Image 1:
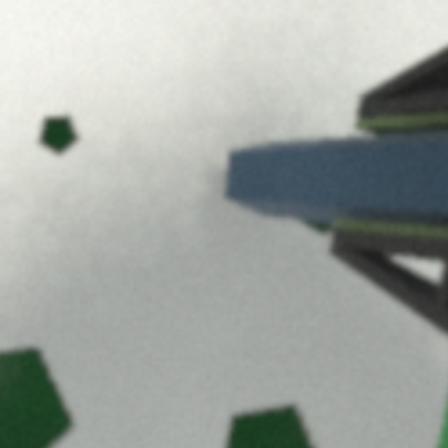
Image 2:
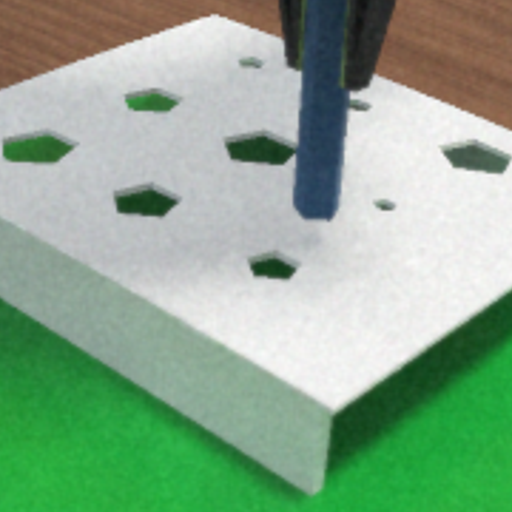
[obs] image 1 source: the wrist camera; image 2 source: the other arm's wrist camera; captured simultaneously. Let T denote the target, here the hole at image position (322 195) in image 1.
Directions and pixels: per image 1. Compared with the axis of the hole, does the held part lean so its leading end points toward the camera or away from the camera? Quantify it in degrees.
Away, 0.1 deg
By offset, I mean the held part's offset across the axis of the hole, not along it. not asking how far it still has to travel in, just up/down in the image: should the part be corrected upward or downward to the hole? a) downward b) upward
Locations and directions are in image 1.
a
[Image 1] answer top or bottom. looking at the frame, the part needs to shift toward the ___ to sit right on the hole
bottom
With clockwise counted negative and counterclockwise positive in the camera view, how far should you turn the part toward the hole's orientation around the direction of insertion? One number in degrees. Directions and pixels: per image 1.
-7.0°
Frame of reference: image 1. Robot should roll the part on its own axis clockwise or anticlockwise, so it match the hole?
clockwise
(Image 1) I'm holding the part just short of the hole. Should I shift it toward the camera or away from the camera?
I should shift it away from the camera.
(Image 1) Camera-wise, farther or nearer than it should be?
Nearer
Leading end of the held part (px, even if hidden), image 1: (254, 177)
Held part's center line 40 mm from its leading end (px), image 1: (419, 180)
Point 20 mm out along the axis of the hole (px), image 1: (396, 196)
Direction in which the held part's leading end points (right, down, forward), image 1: [-0.32, -0.01, 0.95]
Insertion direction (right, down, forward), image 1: [-0.33, 0.00, 0.95]
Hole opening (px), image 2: (273, 265)
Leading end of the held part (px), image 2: (316, 212)
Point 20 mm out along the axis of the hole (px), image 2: (281, 171)
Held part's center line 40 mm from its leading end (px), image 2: (332, 15)
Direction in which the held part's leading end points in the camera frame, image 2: [-0.03, 0.72, 0.70]
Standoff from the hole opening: 7 mm
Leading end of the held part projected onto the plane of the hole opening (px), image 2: (313, 242)
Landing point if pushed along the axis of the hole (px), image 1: (235, 178)
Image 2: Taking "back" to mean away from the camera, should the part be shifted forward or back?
forward
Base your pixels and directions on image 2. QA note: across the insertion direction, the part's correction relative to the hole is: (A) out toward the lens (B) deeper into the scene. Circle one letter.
A
